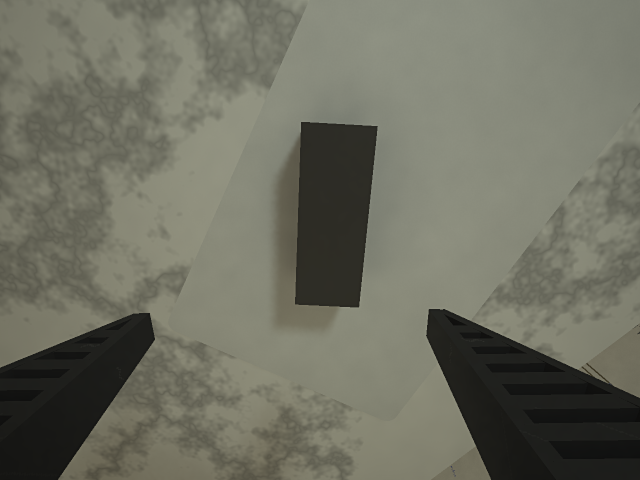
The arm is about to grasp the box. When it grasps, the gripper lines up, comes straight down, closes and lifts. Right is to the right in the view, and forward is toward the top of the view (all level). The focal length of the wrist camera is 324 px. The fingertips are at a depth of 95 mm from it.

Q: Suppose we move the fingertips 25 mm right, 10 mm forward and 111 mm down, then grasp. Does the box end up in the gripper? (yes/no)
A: yes

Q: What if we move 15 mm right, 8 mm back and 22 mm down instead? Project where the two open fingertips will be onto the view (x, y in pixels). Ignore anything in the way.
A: (226, 311) and (447, 308)

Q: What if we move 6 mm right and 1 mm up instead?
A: (170, 328) and (448, 324)

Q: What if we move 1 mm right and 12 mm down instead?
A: (172, 306) and (419, 303)
